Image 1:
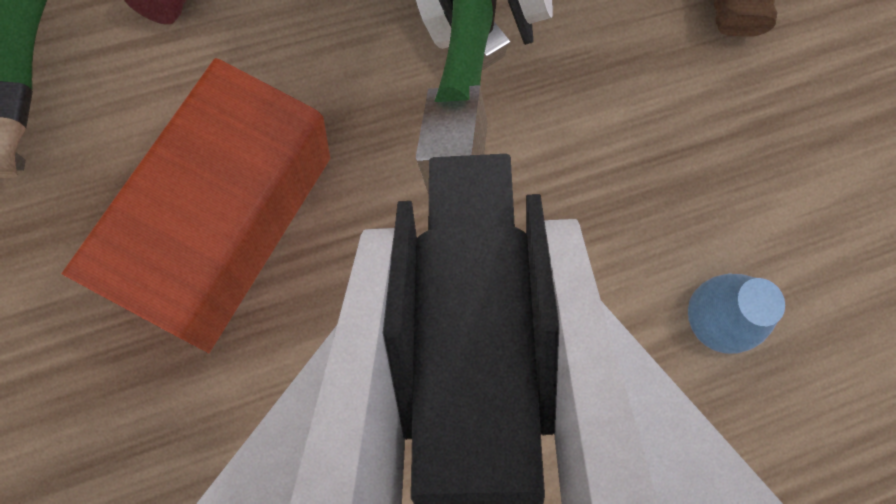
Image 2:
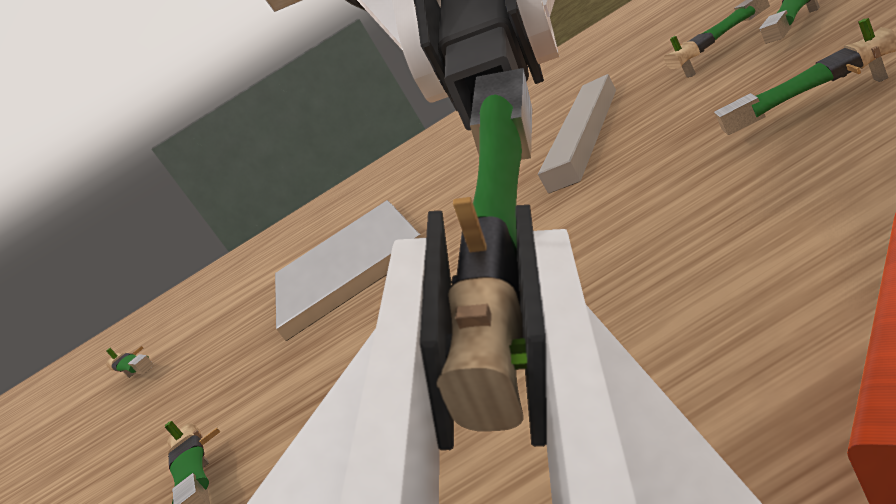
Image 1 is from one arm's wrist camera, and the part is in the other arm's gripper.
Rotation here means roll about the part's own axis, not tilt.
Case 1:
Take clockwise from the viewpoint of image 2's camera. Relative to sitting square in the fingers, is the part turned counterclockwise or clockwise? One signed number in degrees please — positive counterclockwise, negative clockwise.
+10
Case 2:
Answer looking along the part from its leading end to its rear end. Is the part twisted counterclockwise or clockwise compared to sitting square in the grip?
Clockwise
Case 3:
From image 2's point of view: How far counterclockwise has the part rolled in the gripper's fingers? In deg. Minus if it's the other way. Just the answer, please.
+10
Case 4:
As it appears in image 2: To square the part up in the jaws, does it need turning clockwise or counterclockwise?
Clockwise
